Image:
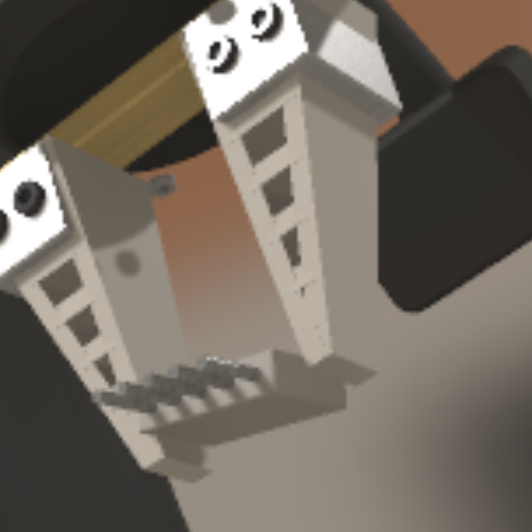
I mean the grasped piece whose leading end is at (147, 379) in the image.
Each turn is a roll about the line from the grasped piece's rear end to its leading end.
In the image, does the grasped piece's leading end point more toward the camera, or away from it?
toward

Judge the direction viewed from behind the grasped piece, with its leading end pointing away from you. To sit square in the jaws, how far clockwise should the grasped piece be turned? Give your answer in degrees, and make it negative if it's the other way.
17

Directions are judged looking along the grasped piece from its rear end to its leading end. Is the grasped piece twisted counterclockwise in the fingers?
yes

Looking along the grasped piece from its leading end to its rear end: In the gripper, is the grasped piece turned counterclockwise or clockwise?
clockwise

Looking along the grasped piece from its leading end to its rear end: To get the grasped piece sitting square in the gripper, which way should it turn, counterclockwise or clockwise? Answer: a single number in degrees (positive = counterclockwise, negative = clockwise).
17
